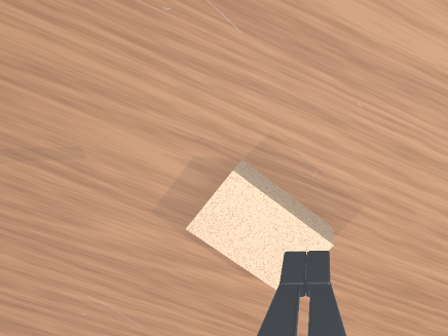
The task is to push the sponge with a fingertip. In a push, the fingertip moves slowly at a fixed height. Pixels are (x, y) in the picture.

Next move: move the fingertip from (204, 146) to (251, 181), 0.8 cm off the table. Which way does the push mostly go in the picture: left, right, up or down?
right

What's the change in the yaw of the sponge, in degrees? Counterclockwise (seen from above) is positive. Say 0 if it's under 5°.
-14
